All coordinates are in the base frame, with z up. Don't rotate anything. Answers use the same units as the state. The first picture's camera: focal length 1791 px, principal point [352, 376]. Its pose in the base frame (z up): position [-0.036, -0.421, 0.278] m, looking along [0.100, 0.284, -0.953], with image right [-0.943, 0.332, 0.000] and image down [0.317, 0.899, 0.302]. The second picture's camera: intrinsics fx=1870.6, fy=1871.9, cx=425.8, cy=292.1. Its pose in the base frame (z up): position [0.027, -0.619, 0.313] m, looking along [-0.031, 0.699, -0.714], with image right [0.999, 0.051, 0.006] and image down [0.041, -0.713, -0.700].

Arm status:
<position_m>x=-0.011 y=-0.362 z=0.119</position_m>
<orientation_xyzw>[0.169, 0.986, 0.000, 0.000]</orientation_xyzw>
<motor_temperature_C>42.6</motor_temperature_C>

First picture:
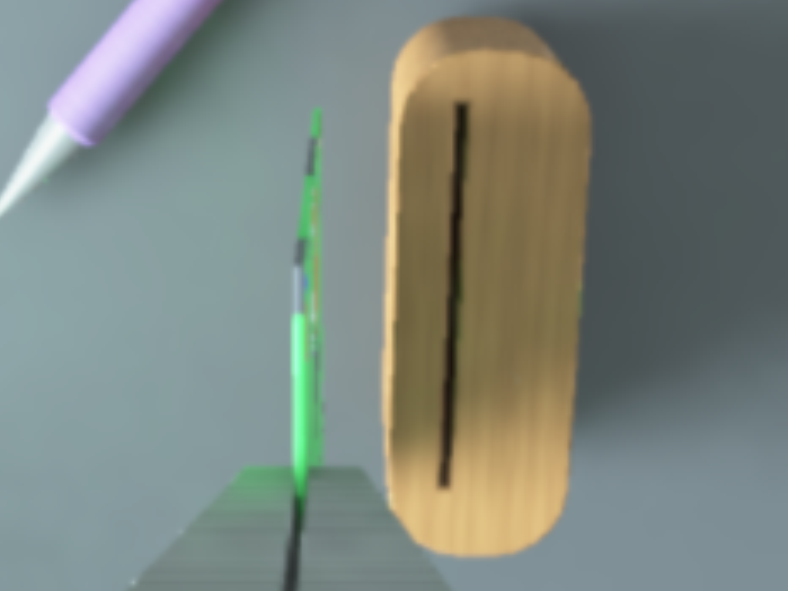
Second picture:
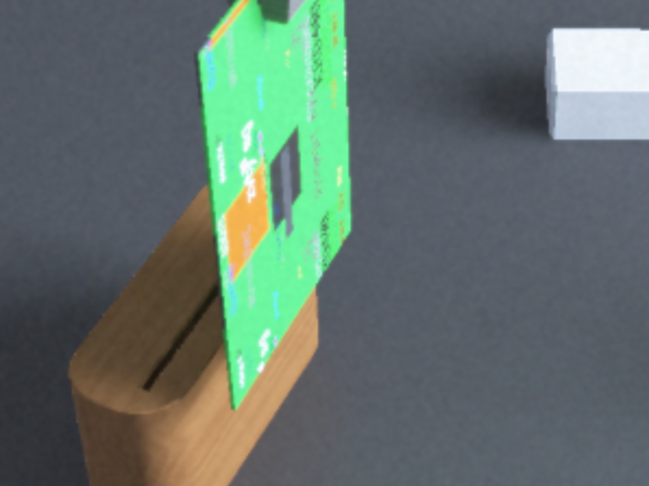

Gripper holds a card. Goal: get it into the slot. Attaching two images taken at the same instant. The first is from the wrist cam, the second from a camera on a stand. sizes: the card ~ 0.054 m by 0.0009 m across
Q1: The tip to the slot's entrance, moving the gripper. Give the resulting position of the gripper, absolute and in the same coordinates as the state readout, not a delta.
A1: x=-0.028 y=-0.356 z=0.118
